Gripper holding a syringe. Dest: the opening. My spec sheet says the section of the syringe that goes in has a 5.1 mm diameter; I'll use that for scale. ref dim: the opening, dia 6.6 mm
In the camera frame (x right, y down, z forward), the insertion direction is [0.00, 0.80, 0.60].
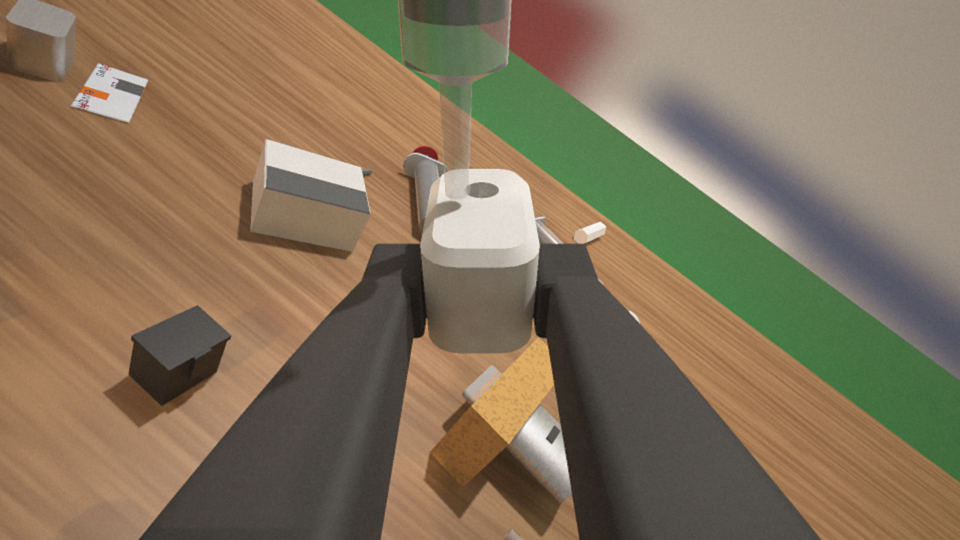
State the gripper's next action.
Move the syringe 4.6 mm to the right and 5.2 mm further from the camera. Then guide it straight in.
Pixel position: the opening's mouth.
(481, 189)
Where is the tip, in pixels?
(456, 193)
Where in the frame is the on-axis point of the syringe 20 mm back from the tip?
(455, 78)
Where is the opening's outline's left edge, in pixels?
(464, 190)
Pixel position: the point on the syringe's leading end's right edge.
(468, 194)
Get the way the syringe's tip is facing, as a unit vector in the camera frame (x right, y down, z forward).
[-0.02, 0.78, 0.63]
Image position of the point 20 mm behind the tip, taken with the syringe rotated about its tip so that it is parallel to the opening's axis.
(452, 77)
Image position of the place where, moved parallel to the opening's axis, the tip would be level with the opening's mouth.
(457, 203)
